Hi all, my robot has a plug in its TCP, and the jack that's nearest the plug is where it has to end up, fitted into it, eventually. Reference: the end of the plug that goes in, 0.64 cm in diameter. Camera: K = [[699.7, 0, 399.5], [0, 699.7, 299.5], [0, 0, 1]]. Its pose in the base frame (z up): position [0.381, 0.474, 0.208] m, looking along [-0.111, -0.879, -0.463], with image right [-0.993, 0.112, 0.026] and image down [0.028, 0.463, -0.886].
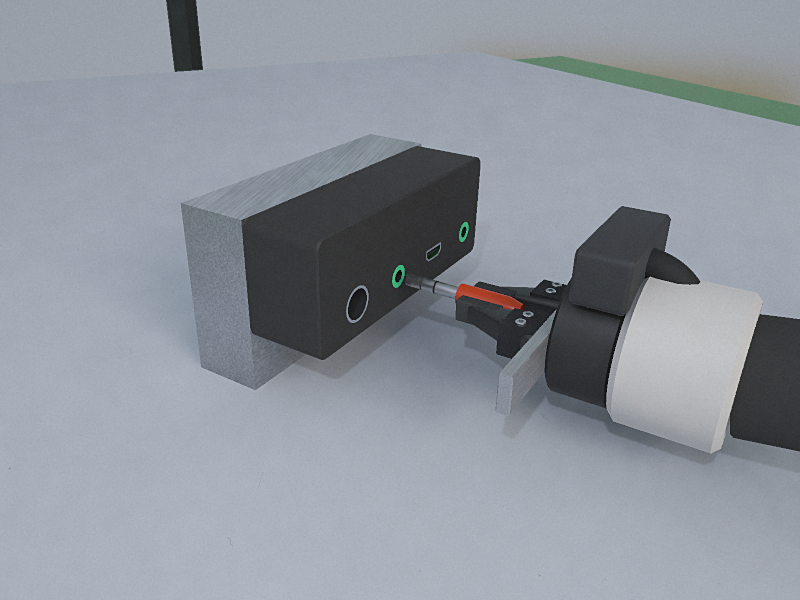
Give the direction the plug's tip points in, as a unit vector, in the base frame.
[0.79, -0.61, 0.00]
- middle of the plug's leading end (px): (406, 278)
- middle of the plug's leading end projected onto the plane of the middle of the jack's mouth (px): (398, 276)
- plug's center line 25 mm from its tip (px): (450, 291)
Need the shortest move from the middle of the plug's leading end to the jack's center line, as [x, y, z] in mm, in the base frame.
[0.0, 0.0, 0.0]
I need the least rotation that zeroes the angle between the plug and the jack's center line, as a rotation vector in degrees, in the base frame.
[0, 0, 0]
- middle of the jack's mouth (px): (398, 276)
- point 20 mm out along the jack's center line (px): (432, 286)
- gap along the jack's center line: 5 mm
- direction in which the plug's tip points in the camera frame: [-0.85, -0.26, 0.45]
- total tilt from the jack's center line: 0.1°
